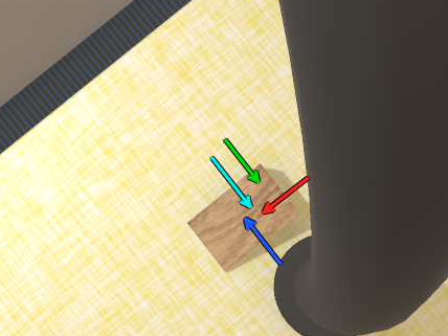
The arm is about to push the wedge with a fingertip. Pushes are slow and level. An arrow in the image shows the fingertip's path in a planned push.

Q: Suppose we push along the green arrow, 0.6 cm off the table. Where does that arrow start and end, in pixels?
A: From (225, 140) to (257, 181)

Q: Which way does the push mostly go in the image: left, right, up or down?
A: down

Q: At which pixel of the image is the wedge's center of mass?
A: (252, 211)

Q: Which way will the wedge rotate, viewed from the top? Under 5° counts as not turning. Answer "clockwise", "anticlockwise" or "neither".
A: clockwise
